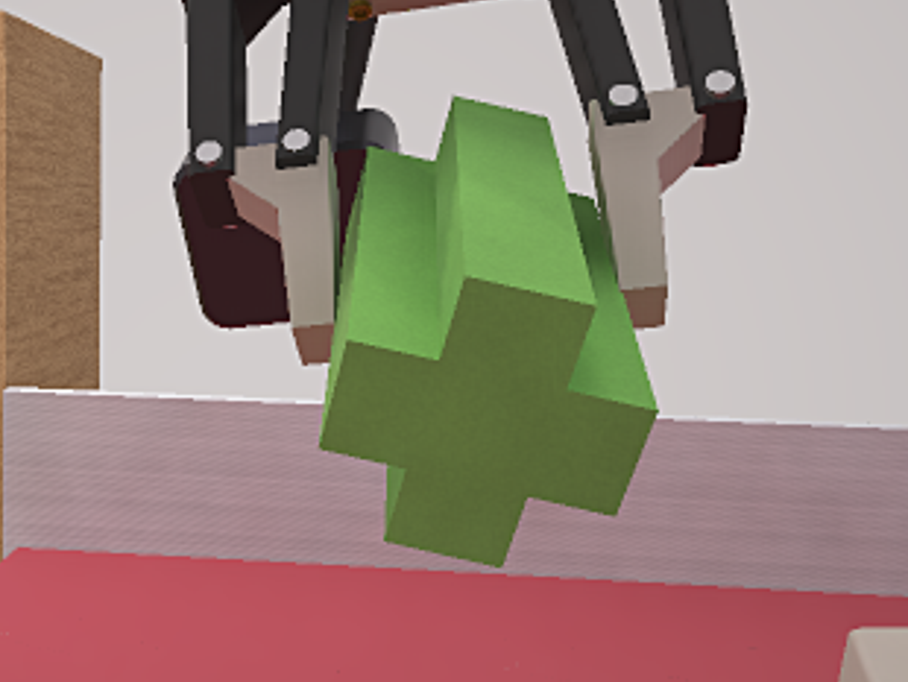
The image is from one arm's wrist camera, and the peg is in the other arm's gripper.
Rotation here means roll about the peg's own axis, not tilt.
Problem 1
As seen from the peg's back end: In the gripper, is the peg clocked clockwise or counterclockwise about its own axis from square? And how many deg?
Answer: Counterclockwise, 21 deg
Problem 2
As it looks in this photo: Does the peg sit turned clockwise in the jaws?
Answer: Yes
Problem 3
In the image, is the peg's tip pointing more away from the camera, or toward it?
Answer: Toward
